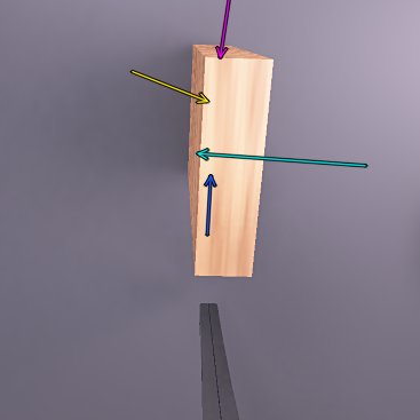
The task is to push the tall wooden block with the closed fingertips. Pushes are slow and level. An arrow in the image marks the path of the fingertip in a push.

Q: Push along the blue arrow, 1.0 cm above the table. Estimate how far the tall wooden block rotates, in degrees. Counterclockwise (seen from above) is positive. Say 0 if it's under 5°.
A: 0
